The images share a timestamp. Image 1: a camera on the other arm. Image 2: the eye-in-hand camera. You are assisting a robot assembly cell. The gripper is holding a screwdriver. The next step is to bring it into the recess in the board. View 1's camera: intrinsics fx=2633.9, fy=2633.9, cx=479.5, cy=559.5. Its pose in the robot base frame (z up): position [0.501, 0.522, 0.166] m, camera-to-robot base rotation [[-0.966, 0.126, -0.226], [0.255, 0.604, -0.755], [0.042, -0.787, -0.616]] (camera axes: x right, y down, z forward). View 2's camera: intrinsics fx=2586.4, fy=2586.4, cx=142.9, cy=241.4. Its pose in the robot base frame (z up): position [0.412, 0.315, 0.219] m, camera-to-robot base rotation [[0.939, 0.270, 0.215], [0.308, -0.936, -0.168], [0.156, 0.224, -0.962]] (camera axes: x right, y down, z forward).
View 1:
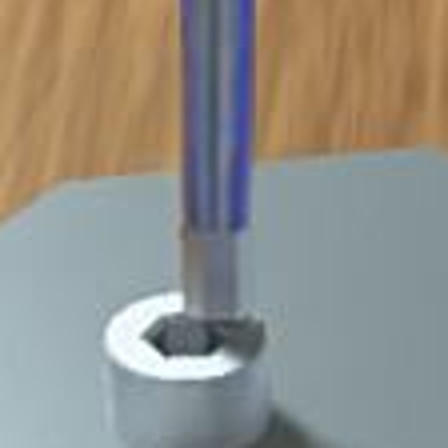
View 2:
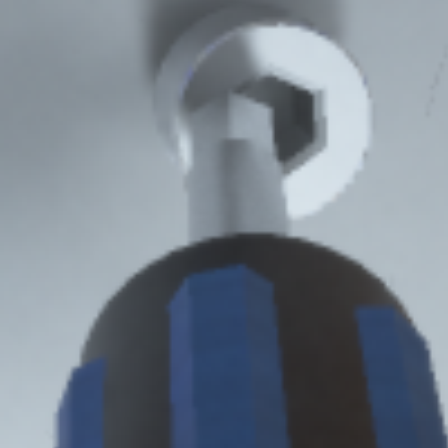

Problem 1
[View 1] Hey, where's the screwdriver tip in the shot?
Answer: (217, 315)
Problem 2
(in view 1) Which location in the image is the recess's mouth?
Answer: (186, 335)
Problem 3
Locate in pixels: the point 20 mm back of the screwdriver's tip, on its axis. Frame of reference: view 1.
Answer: (217, 128)
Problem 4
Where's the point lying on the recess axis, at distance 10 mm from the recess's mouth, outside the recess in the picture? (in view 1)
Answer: (184, 253)
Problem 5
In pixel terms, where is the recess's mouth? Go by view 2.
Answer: (274, 123)
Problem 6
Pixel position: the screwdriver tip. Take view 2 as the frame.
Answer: (231, 130)
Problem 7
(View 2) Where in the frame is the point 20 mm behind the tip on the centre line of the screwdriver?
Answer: (239, 239)
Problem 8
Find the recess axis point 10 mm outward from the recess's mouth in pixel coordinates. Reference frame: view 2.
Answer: (300, 145)
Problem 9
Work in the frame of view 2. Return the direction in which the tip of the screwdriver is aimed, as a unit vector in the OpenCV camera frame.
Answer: [0.00, -0.45, 0.89]
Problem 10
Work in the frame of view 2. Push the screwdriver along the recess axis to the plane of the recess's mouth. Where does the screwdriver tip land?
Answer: (228, 128)
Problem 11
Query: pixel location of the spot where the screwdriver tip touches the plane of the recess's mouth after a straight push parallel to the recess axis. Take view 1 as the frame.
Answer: (218, 323)
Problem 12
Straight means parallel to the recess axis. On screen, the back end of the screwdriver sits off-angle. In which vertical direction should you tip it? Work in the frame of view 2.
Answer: Up
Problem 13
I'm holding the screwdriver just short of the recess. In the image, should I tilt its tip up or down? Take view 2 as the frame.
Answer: Down
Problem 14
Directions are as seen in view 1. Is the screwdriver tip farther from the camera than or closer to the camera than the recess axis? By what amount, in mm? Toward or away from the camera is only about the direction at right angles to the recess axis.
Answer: 2.0 mm farther
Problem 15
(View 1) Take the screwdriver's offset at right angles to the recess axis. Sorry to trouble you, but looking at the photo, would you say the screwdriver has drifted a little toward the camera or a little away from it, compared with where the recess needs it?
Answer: away
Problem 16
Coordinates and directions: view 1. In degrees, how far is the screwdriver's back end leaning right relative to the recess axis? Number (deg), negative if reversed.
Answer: +1
